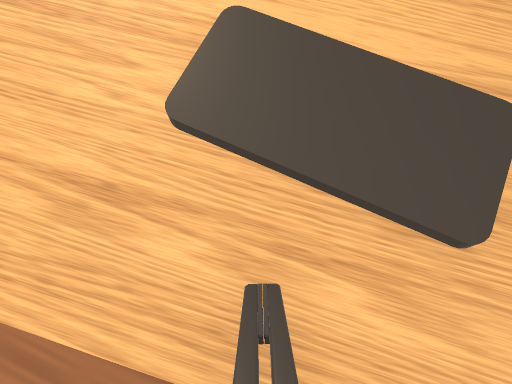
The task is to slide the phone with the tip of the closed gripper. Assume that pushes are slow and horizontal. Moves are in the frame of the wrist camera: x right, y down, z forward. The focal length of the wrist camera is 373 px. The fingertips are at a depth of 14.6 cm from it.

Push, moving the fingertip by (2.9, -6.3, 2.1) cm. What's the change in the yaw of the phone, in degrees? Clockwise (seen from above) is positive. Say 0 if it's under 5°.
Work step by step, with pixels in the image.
The push goes from (262, 287) to (327, 135).
In the image, it goes mostly up.
The center of mass is at (338, 115).
The push's line passes through the center of mass.
Pushing up, through the center of mass, slides it with almost no turn.
Answer: 0
